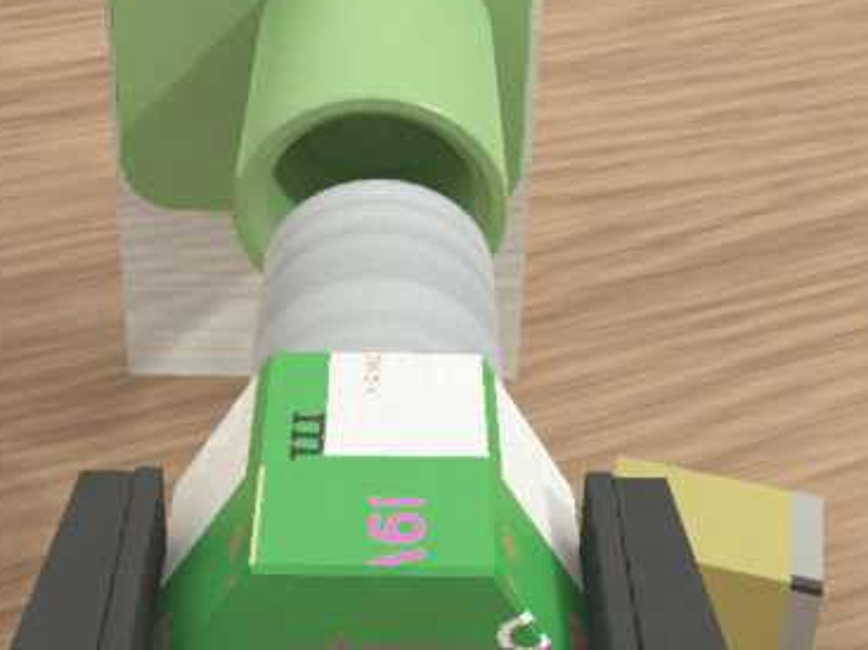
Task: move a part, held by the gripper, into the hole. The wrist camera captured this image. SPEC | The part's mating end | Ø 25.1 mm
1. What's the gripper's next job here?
Shift the part 1.0 mm left and 5.1 mm away from the camera. Then guide it straight in.
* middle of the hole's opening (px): x=370, y=211
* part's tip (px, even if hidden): x=378, y=263
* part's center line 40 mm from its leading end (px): x=372, y=571
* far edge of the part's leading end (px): x=376, y=338
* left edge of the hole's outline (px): x=264, y=209
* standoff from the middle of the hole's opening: 15.1 mm
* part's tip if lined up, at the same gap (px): x=368, y=299
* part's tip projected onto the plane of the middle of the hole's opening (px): x=380, y=177
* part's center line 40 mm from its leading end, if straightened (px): x=372, y=578
